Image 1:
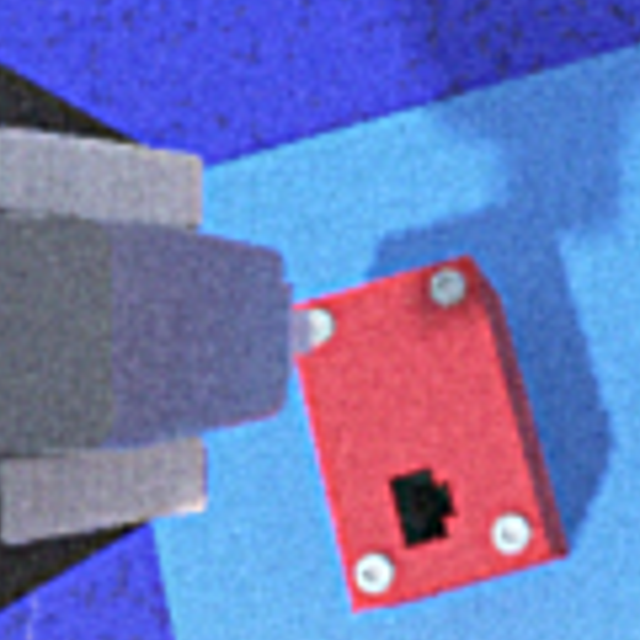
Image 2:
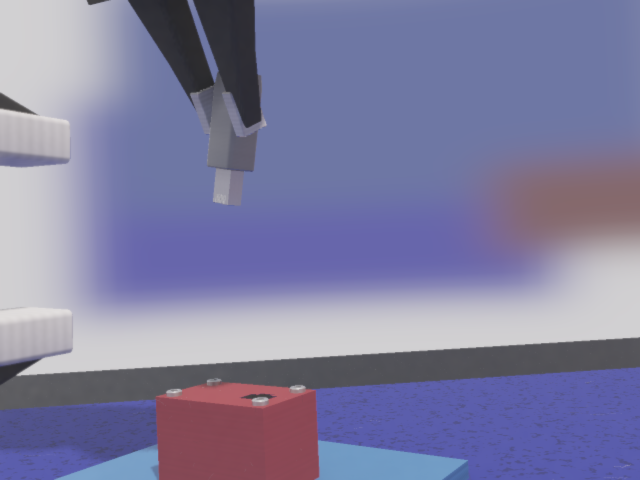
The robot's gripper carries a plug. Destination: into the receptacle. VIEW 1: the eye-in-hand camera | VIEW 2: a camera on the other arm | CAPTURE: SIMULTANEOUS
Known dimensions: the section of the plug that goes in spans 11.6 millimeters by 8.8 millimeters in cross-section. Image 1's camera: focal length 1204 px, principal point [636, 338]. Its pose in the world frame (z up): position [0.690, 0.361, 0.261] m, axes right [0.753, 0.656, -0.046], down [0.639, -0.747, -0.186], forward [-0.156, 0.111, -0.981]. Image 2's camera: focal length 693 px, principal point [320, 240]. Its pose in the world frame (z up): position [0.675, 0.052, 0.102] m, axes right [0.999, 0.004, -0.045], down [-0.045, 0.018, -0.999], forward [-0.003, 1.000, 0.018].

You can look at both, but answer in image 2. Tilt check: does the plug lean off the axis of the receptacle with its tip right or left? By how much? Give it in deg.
Left, 8.1°

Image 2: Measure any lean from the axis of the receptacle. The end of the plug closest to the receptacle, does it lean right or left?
It leans left.

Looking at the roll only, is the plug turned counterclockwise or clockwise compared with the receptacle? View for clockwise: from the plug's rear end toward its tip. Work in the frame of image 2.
Clockwise

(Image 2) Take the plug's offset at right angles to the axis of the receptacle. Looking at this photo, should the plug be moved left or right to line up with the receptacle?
It should be moved right.

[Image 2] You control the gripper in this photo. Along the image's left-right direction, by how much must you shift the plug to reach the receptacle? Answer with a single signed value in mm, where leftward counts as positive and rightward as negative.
-10 mm

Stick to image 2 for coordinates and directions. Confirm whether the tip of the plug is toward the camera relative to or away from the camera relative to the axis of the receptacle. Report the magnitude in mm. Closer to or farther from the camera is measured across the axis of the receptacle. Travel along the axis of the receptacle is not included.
Away, 13 mm

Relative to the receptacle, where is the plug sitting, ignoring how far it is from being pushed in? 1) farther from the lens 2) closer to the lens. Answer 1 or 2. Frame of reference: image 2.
1

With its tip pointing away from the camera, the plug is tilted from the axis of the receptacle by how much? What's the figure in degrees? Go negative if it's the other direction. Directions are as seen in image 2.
+8.1

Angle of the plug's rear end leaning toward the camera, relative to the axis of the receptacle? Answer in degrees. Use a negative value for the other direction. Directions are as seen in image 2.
+8.1
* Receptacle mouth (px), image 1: [418, 507]
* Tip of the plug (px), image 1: [265, 332]
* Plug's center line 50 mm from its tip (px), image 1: [55, 334]
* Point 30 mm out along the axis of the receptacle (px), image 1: [375, 498]
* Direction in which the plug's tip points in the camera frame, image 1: [0.01, -0.01, 1.00]
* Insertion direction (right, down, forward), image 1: [0.05, 0.19, 0.98]
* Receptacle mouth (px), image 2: [258, 397]
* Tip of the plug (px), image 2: [226, 204]
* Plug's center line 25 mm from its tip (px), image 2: [232, 145]
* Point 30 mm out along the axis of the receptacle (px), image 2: [254, 323]
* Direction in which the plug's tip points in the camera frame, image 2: [-0.11, 0.99, 0.10]
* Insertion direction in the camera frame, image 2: [0.05, 1.00, -0.02]
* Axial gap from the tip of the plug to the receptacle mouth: 80 mm
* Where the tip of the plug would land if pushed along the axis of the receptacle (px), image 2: [234, 392]
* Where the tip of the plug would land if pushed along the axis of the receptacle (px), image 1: [419, 416]
